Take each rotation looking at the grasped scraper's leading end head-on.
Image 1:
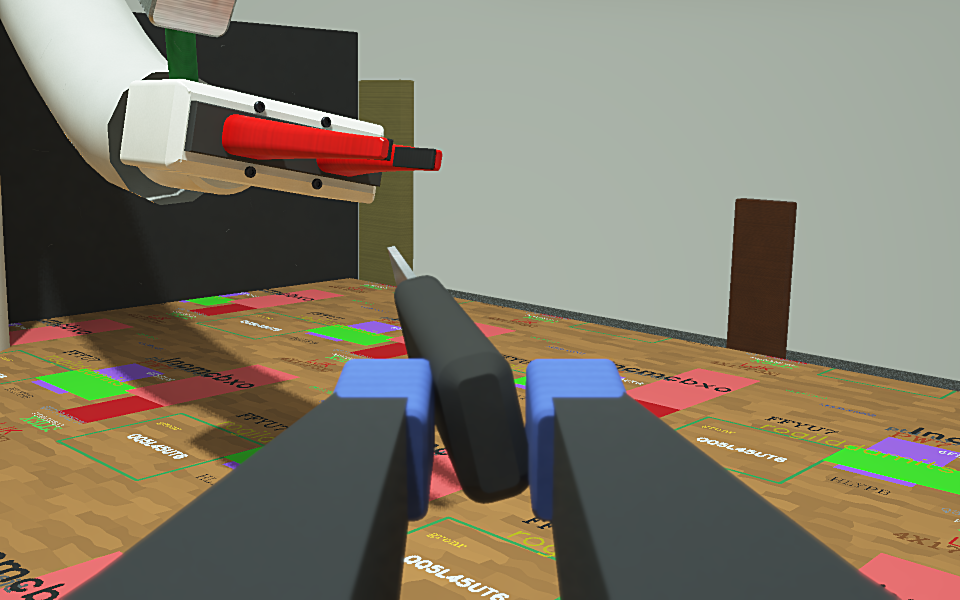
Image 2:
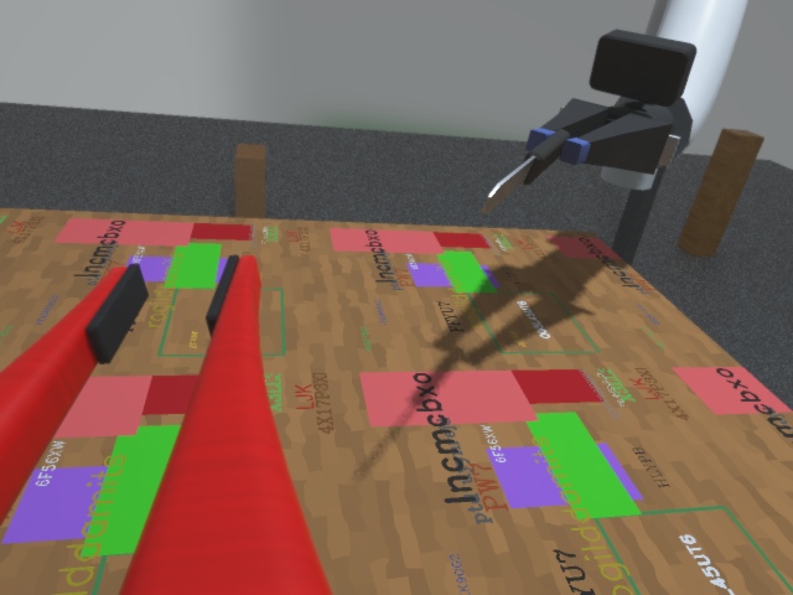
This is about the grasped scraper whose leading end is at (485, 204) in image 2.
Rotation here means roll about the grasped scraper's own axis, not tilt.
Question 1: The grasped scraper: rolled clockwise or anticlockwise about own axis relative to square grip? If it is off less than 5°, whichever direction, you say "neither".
Clockwise
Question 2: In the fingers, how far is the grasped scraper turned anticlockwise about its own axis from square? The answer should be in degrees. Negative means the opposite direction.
-13
